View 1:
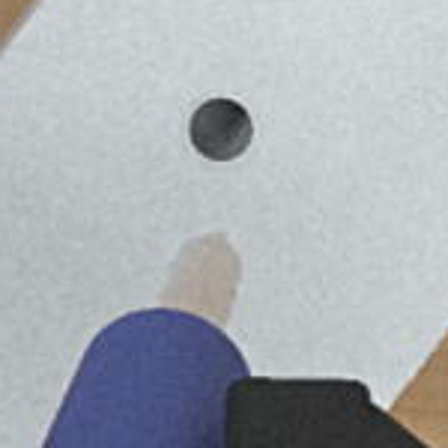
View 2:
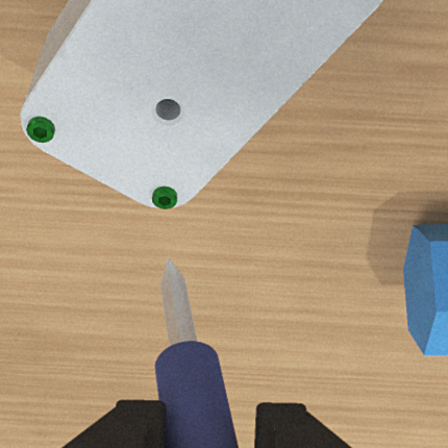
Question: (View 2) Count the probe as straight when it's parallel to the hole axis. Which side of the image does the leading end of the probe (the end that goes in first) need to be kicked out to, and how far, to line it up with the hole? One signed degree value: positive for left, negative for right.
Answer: -8.5°

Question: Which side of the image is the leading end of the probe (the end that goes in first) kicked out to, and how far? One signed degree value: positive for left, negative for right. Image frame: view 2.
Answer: 8.5°

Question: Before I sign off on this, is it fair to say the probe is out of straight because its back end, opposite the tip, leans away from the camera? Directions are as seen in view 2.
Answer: No

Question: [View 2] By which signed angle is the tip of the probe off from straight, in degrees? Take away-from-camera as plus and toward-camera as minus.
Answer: +9.1°

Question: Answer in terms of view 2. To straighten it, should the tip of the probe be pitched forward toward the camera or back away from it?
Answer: The tip should be pitched forward toward the camera.

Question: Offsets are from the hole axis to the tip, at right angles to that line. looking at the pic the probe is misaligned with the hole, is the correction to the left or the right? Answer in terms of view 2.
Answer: to the left

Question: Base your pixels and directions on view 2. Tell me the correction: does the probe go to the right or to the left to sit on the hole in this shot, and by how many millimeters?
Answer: To the left, 2.3 millimeters
